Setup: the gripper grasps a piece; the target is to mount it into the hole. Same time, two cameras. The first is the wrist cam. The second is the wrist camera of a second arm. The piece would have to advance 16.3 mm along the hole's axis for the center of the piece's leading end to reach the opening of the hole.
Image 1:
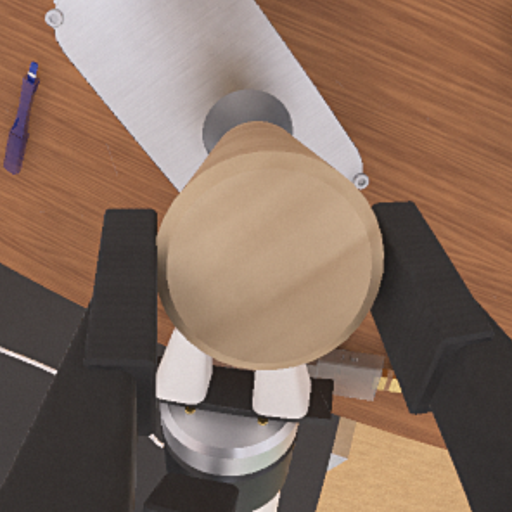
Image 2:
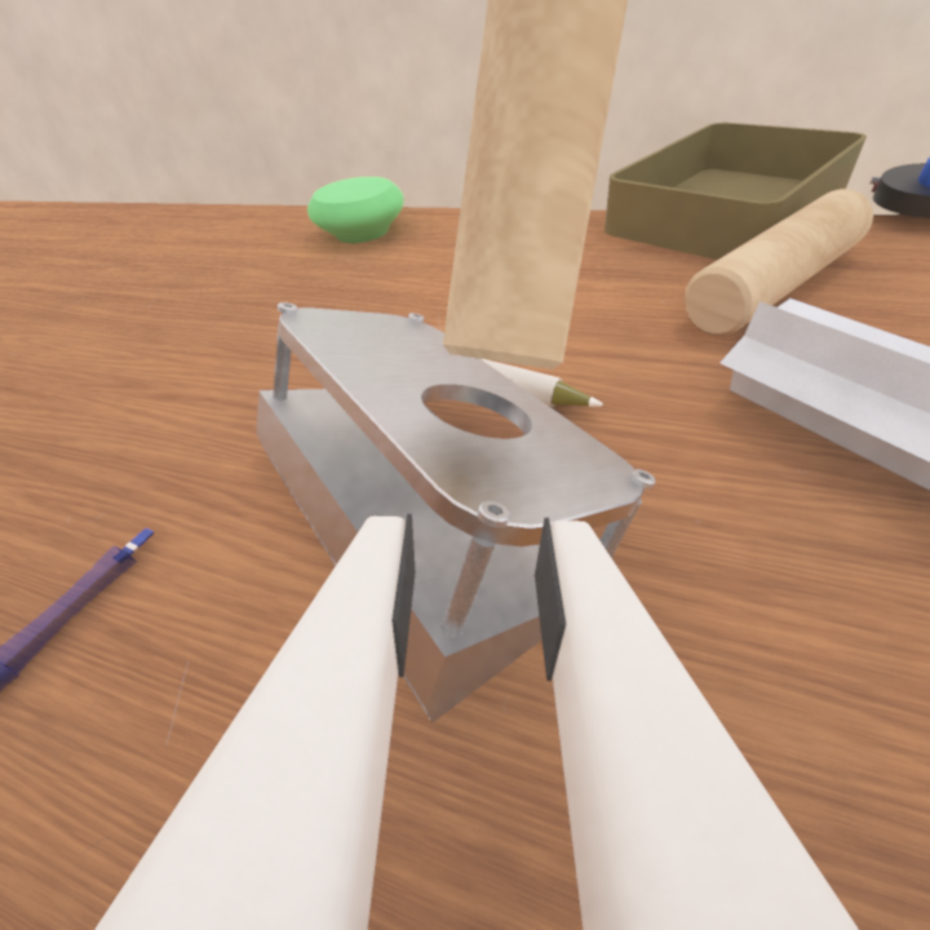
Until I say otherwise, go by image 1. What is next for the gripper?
Swing the piece's rear end 19° to the far side, pivoting on its tip. Move the piece 5.7 mm to the near side. Then slide it straight in.
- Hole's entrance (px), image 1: (248, 133)
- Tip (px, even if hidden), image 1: (257, 167)
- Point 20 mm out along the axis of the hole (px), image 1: (254, 156)
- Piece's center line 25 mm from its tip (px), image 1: (258, 177)
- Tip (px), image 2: (501, 361)
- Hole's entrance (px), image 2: (477, 409)
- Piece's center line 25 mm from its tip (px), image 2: (517, 256)
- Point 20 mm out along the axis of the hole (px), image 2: (498, 339)
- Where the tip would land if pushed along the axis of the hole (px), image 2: (483, 419)
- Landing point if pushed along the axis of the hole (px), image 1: (251, 147)

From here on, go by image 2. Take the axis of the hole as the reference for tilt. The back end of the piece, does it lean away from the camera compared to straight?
Yes

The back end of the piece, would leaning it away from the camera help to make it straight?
No
